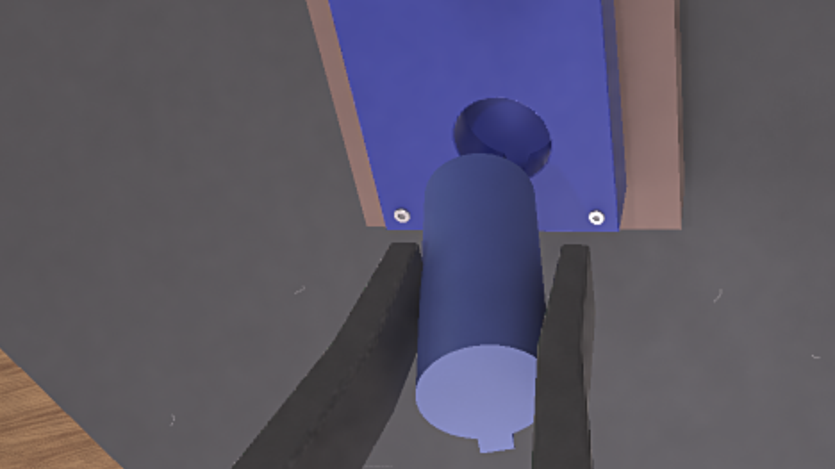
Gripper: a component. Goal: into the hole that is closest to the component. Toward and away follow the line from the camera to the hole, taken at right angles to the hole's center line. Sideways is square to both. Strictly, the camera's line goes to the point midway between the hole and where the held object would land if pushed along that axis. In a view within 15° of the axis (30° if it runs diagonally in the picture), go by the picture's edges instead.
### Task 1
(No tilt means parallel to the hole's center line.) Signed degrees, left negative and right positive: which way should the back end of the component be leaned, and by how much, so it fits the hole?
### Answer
-12°

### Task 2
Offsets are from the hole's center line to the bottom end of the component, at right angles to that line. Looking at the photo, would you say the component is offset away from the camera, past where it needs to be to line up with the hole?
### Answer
No
